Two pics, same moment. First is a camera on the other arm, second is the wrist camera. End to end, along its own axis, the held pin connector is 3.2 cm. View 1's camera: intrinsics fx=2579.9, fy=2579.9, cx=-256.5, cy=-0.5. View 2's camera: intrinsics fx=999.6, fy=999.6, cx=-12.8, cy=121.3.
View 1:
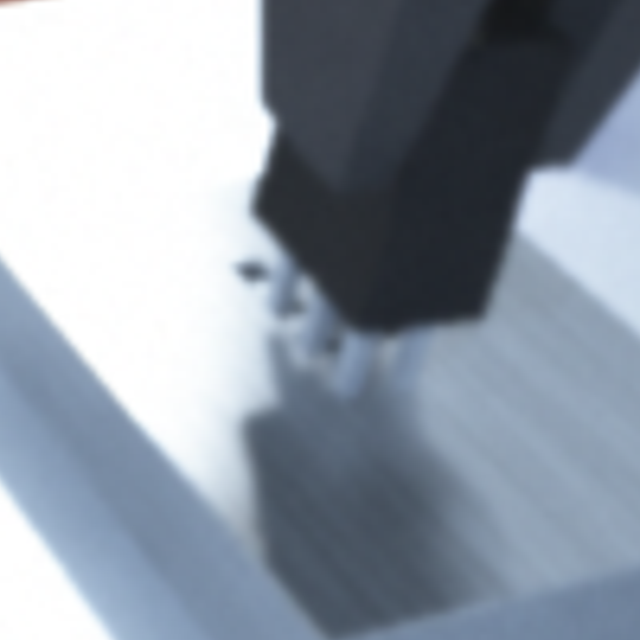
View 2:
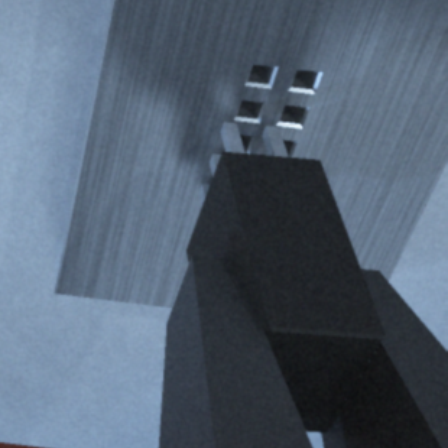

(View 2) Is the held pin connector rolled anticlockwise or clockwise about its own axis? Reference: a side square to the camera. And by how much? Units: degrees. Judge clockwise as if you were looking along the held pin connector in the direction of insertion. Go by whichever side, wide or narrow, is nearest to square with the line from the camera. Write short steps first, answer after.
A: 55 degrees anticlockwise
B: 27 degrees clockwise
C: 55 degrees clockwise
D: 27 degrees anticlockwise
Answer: Across its tip, its midline runs from x=210, y=158 to x=263, y=163
Square to the camera, that would run from x=210, y=167 to x=264, y=153
So it's rolled about 27° clockwise
So: B
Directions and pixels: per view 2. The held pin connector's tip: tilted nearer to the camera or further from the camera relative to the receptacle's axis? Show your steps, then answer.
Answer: If it were straight, the held pin connector would be seen about 40° from end-on
It's seen about 45° from end-on
Its rear end leans 45 - 40 = 5° further from the camera, so its tip points nearer to the camera
So: Nearer
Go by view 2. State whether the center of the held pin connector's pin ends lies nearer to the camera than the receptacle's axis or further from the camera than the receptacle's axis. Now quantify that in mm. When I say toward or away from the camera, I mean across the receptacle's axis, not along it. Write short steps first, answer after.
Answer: View 2: tip at x=237, y=160, receptacle at x=271, y=113
View 1: tip at x=338, y=347, receptacle at x=314, y=299
Let g be the gap along the axis, d the offset away from view 2's camera, and s the offset to the right in view 2
s ≈ -5.0 mm
In view 2 it looks 4.6 mm out along the axis: 0.62 g + 0.79 d + 0.03 s = 4.6
In view 1 it looks -3.3 mm out along the axis: 0.83 g - 0.27 d + 0.48 s = -3.3
Solving: g = 0.7 mm, d = 5.5 mm
So: 5.5 mm further
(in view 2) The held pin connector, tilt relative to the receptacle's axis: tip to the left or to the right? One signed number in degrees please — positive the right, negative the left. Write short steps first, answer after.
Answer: Tip at x=237, y=160
30 mm back along its center line: x=295, y=367
If it were straight, that would be at x=274, y=355
The difference has a component of 18.3 px to the right
At about 10.49 px/mm, that's 18.3 / 10.49 = 1.7 mm
Its rear end leans asin(1.7 / 30) = 3° that way, so its tip points to the left
So: -3
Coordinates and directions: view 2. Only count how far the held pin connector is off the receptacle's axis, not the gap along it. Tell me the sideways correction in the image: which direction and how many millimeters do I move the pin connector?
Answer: Right, 5.0 mm
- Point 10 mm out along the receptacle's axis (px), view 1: x=331, y=194
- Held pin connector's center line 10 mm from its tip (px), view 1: x=369, y=241
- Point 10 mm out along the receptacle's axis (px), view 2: x=284, y=168
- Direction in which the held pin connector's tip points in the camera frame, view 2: [0.00, -0.65, 0.76]
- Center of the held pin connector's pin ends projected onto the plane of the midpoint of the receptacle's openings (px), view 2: x=236, y=157
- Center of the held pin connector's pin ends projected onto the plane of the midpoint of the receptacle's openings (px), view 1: x=337, y=354
